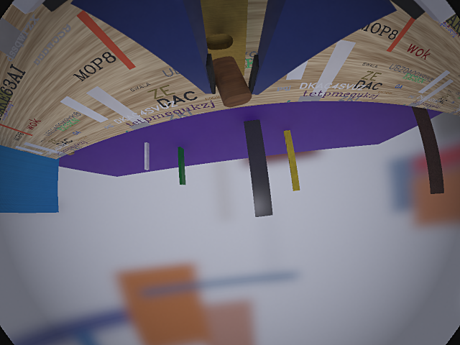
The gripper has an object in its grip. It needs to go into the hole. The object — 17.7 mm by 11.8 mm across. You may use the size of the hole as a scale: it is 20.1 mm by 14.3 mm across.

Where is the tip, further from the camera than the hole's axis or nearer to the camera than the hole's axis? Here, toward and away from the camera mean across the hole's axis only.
further
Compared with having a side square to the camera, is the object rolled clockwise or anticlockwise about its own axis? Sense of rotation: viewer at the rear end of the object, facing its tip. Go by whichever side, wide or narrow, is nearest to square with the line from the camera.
clockwise
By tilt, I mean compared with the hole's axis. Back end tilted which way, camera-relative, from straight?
Away from the camera.
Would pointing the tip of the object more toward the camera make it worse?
Yes
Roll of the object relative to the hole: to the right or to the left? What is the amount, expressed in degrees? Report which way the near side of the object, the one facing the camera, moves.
2° right
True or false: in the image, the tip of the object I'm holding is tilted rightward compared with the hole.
False
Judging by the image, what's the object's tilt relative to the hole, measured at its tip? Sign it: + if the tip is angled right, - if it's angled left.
-12°
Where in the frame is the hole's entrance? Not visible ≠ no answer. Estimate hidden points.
(218, 42)
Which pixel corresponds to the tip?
(221, 62)
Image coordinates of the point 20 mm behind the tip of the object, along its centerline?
(231, 84)
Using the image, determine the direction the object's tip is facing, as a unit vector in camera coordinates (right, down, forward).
[-0.31, -0.94, 0.11]
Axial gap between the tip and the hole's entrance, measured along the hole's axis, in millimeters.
17.8 mm
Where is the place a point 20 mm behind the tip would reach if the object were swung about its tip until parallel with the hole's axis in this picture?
(223, 82)
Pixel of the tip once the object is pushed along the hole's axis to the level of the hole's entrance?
(219, 47)
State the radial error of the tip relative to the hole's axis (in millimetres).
5.5
